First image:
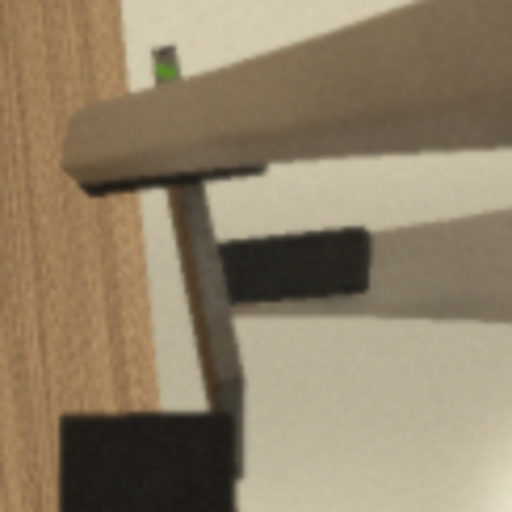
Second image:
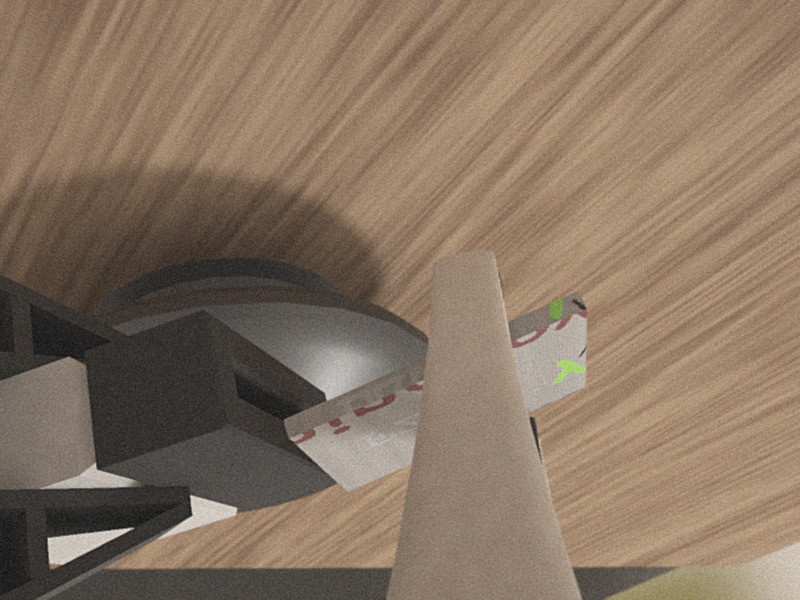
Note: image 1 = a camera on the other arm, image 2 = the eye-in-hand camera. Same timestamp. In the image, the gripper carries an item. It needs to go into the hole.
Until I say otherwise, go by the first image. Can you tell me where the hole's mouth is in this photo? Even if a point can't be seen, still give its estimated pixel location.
[147, 466]
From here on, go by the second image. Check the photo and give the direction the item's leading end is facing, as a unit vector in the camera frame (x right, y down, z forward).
[-0.92, 0.40, -0.01]
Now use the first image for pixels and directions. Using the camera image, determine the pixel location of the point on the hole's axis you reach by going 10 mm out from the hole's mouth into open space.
[145, 351]
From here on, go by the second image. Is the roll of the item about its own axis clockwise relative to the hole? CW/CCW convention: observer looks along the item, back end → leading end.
Yes
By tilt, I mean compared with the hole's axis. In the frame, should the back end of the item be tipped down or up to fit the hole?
down
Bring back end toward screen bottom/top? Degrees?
Toward screen bottom, 6°
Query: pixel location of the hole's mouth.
[285, 405]
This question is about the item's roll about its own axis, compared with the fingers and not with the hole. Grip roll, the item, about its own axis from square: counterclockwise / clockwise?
Counterclockwise
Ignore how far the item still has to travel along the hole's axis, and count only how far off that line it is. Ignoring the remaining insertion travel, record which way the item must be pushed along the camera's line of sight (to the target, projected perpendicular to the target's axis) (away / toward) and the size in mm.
Away, 2.1 mm
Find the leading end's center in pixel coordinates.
[317, 460]
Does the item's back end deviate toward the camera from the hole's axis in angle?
No
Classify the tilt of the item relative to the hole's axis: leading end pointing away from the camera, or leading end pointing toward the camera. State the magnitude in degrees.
Toward, 8°
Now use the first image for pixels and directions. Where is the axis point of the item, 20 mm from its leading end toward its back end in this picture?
[191, 229]
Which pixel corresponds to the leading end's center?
[232, 435]
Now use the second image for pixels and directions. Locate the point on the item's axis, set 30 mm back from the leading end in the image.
[566, 351]
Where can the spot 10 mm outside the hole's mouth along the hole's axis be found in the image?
[366, 379]
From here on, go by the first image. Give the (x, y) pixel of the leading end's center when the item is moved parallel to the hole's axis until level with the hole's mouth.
[234, 465]
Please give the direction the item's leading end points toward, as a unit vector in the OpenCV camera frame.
[0.16, 0.86, -0.48]
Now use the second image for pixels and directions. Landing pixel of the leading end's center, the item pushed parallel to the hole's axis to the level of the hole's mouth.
[297, 466]
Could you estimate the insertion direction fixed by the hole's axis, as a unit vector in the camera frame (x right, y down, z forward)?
[-0.94, 0.32, 0.15]
